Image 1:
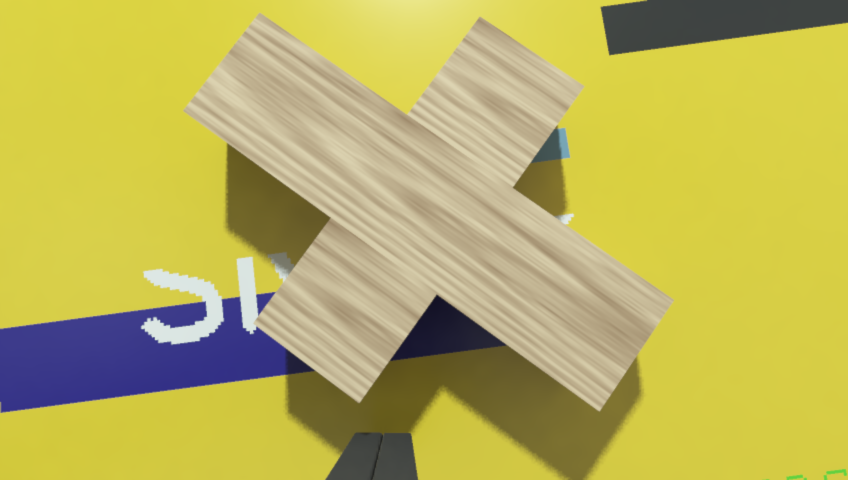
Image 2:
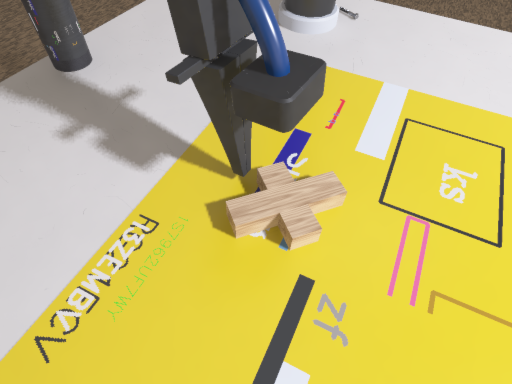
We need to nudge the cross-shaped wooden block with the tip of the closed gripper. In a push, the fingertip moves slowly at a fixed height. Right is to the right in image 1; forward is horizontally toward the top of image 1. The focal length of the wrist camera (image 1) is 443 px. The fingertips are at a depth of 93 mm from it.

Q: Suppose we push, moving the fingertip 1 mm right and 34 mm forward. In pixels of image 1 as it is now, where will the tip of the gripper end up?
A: (392, 290)

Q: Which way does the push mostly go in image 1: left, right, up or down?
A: up

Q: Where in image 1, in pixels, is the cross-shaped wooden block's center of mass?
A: (422, 210)

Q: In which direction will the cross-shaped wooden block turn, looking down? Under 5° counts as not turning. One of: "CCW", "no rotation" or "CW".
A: CW

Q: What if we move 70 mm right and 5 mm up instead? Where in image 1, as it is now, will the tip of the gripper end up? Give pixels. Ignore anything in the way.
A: (736, 468)

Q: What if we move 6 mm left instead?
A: (355, 456)
